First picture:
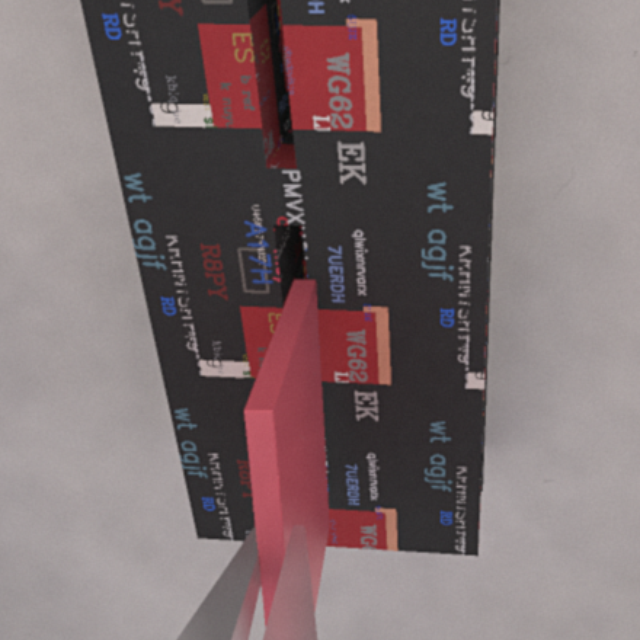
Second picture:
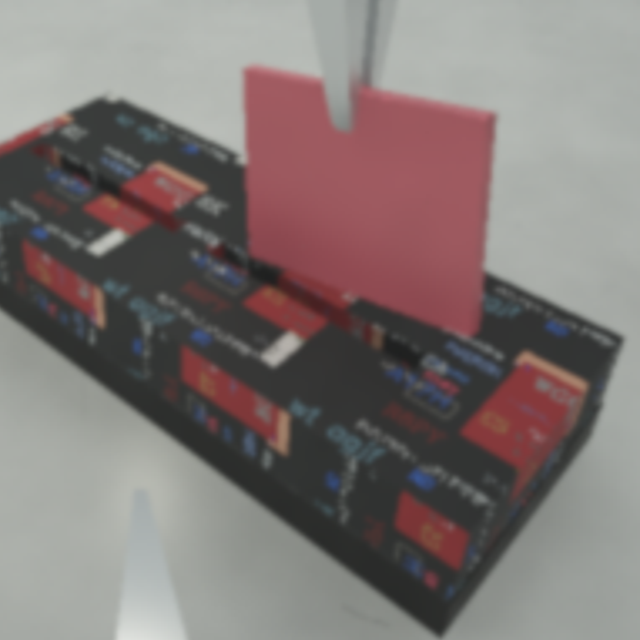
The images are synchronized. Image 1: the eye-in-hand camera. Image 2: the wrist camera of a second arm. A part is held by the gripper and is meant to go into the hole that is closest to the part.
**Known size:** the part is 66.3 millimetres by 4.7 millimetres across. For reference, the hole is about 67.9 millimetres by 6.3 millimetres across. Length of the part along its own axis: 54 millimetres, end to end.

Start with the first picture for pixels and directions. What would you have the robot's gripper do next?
Tilt the part's tail end 10° away from the viewer, pivoting on its leading end. Shift the part 7 mm to the left and 9 mm toward the viewer. Then push it straight in.

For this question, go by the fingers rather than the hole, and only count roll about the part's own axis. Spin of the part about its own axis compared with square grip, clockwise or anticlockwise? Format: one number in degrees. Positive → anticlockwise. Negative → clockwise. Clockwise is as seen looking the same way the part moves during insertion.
0
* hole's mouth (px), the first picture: (301, 352)
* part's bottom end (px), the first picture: (313, 410)
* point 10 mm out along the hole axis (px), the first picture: (291, 379)
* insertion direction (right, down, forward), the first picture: [0.08, -0.52, 0.85]
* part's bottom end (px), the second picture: (354, 289)
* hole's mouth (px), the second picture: (310, 300)
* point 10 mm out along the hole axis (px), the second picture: (313, 271)
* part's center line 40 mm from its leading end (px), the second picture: (356, 143)
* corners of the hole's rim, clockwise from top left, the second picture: (207, 252), (222, 242), (428, 356), (414, 369)
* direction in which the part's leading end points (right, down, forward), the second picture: [0.06, 0.90, 0.43]
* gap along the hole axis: 8 mm
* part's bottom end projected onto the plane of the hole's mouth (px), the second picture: (351, 312)
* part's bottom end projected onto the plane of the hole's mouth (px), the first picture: (319, 389)

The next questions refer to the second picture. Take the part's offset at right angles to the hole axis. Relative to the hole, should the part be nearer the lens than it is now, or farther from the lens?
Farther
